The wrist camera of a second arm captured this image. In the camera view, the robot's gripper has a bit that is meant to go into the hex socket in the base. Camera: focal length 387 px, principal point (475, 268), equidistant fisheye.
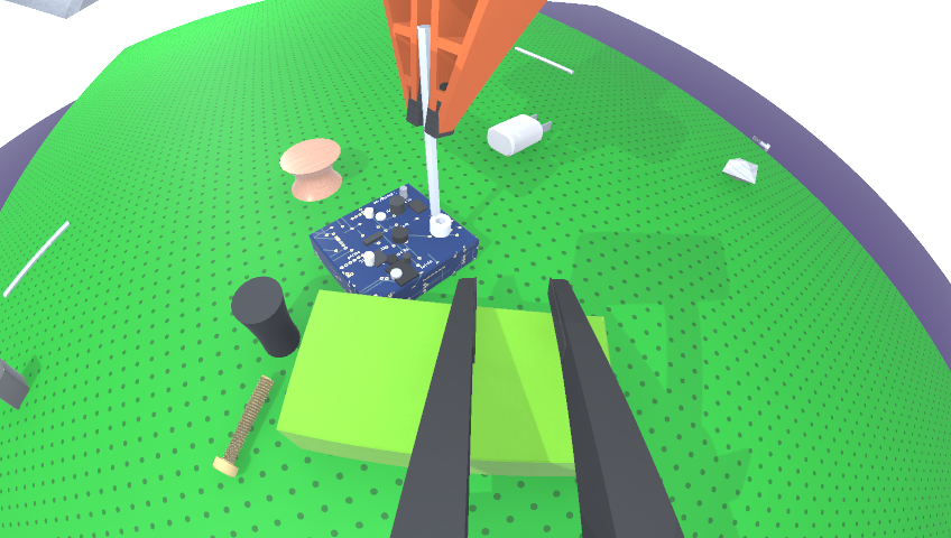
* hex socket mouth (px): (440, 220)
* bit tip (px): (435, 213)
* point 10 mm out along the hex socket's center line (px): (441, 202)
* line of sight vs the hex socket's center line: 46.6 degrees
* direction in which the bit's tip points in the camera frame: [-0.02, 0.59, 0.81]
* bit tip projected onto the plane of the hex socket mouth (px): (435, 223)

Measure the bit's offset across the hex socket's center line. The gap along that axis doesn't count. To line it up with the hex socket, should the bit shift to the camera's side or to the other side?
the other side

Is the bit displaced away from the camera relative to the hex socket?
No

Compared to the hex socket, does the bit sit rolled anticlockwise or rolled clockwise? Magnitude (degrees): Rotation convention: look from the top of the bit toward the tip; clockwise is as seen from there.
Unclear from this view: probably between 31.0 degrees clockwise and 7.0 degrees anticlockwise. A closer look or another angle would help.

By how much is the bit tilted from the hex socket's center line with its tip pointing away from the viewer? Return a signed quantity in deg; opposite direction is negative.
3.2

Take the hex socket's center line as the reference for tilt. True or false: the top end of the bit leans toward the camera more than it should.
True

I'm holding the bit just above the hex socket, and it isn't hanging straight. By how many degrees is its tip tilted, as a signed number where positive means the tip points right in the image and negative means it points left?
3.5°

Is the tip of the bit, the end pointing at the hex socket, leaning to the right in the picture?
Yes
